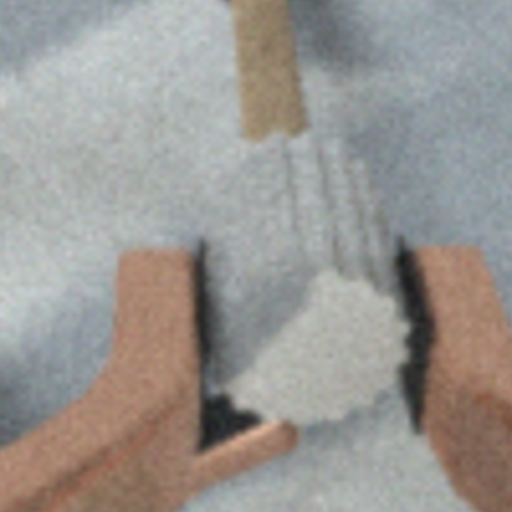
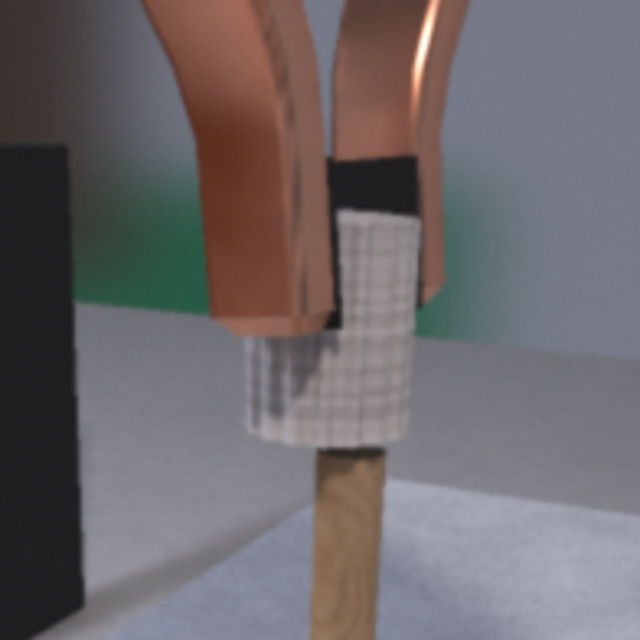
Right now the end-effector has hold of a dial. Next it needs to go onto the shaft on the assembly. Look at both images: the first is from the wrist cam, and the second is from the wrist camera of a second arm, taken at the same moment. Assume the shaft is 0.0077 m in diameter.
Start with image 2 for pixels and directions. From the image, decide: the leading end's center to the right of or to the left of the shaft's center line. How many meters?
Left, 0.0029 m
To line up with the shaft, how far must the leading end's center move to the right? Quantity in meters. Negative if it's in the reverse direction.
0.0029
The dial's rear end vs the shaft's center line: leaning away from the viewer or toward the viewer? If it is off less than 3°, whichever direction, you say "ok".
ok
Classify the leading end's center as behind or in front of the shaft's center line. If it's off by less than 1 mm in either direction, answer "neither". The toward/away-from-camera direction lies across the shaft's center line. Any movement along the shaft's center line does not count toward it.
Behind
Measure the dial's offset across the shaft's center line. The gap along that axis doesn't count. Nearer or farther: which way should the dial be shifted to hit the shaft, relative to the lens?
Nearer
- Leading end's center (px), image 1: [290, 207]
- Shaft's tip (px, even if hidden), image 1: [287, 223]
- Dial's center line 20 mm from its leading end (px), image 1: [306, 335]
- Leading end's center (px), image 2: [325, 427]
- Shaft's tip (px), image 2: [351, 450]
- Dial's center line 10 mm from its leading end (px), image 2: [329, 335]
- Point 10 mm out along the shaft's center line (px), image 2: [355, 358]
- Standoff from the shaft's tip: 0.0020 m
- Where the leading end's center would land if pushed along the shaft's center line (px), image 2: [324, 445]
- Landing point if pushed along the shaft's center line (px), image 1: [288, 196]
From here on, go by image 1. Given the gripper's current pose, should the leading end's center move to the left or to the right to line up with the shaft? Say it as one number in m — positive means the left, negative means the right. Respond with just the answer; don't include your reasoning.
0.0005
